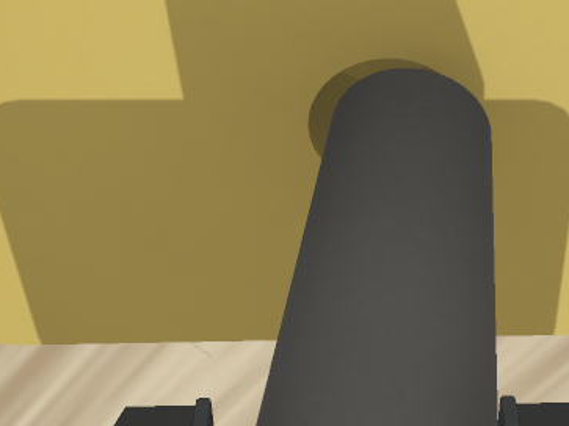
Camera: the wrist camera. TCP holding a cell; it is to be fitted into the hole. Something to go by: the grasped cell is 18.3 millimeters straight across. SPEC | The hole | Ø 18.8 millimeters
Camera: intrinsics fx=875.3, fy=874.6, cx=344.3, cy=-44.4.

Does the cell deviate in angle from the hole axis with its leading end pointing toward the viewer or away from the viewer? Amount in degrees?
1° away
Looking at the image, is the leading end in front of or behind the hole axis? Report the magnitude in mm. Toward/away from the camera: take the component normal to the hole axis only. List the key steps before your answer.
Leading end at [410, 133], hole at [387, 124]
Gap along the axis ≈ 3.6 mm
Pushed straight in, it lands at [408, 114]
Its miss has a component of 9.1 px toward the viewer
Scale that way ≈ 6.86 px/mm
Offset = 9.1 / 6.86 = 1.3 mm
Answer: 1.3 mm in front
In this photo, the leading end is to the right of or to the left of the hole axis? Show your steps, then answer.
Leading end at [410, 133], hole at [387, 124]
Gap along the axis ≈ 3.6 mm
Pushed straight in, it lands at [408, 114]
Its miss has a component of 22.3 px to the right
Scale that way ≈ 8.46 px/mm
Offset = 22.3 / 8.46 = 2.6 mm
Answer: right
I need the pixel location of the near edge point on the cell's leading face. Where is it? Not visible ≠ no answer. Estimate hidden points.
[405, 65]
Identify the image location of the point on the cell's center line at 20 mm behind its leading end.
[395, 264]
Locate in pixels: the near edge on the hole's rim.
[380, 58]
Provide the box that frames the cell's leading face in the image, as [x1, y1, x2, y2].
[331, 65, 491, 195]
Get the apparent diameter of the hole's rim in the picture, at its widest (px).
158
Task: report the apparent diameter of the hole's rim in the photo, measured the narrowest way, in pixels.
127
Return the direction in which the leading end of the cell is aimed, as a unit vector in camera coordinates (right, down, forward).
[0.14, -0.44, 0.89]
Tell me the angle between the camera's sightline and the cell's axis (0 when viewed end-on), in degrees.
38
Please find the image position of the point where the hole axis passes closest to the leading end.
[388, 144]
